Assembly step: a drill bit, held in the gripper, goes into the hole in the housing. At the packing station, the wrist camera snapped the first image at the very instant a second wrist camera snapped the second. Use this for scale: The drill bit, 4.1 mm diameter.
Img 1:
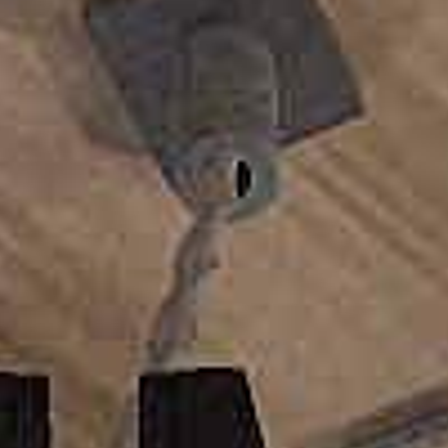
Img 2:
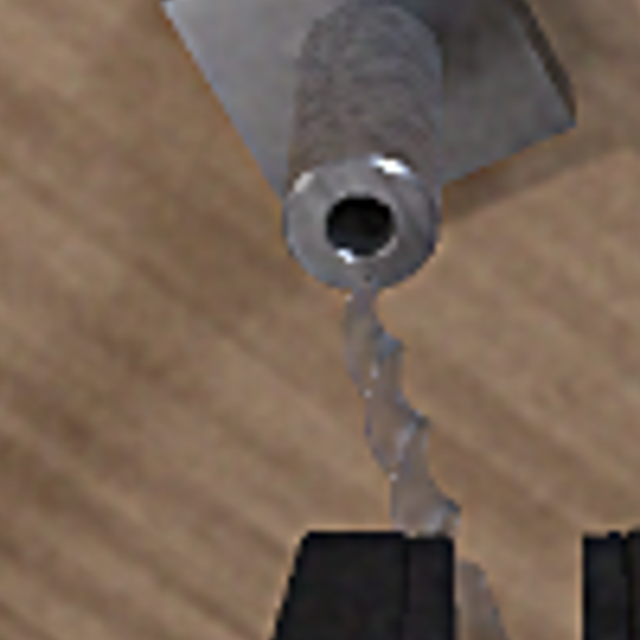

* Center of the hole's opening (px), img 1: (226, 178)
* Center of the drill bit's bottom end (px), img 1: (228, 161)
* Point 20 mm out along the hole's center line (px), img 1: (228, 288)
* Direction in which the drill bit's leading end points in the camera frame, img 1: [0.22, -0.39, 0.89]
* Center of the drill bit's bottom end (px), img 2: (359, 304)
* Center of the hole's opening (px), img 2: (360, 227)
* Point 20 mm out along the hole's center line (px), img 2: (350, 391)
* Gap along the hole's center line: 3.7 mm
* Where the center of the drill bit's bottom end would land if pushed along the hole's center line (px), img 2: (361, 276)
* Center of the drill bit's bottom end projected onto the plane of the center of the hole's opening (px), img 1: (228, 143)

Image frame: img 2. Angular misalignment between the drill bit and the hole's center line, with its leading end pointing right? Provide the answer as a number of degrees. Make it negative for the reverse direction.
-10

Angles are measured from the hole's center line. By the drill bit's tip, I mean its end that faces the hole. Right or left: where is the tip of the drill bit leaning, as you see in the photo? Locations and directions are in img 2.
left

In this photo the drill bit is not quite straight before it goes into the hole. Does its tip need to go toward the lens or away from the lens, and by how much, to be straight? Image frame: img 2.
Toward the lens, 5°

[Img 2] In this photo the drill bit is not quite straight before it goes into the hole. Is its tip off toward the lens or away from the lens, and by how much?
Away from the lens, 5°

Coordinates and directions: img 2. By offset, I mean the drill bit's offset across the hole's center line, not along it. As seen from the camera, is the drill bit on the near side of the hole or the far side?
far

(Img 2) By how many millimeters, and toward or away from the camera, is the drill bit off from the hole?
3.8 mm away from the camera.

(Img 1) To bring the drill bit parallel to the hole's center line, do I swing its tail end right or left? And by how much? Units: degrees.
Right, 10°

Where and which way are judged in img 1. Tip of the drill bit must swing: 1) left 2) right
1
